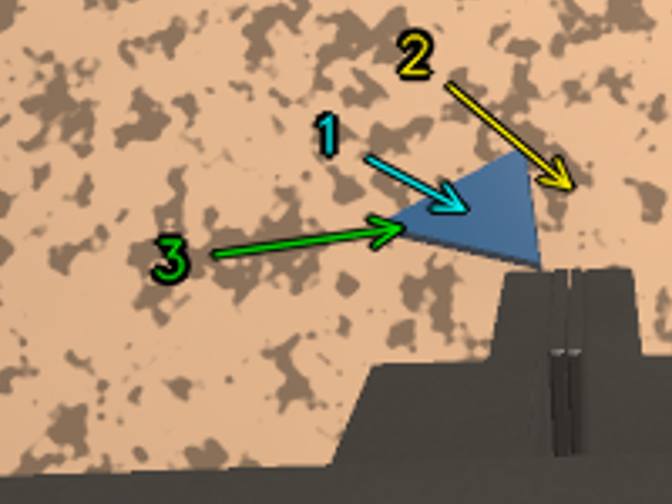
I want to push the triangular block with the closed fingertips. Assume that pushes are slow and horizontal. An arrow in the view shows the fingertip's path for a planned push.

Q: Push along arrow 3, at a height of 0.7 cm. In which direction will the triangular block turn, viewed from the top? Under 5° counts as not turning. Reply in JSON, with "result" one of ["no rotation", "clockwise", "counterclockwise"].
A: {"result": "no rotation"}
